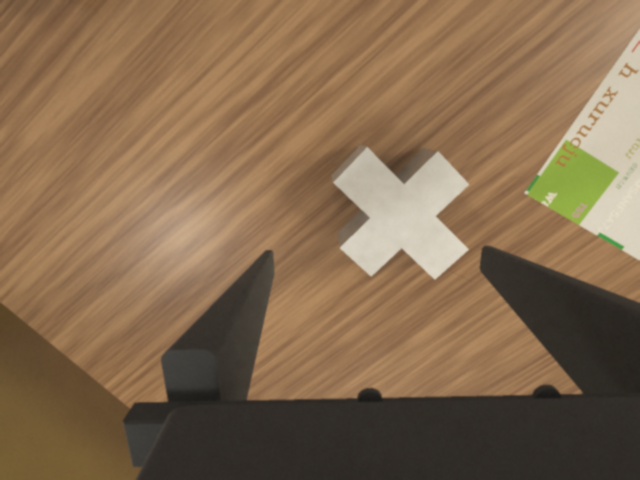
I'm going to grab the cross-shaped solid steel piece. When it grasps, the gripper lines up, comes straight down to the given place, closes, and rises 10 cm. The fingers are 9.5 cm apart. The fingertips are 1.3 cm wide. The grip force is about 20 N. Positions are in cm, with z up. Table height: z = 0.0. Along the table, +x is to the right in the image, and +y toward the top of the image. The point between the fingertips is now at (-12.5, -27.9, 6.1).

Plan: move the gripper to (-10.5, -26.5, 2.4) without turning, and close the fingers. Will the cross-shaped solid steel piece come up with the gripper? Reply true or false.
true

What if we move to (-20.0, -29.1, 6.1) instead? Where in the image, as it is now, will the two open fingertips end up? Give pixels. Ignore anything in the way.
(114, 286) and (316, 282)

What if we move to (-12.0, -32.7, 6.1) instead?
(286, 353) and (477, 349)

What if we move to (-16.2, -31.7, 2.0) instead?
(222, 298) and (382, 295)

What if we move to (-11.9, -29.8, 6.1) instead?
(287, 298) and (487, 294)
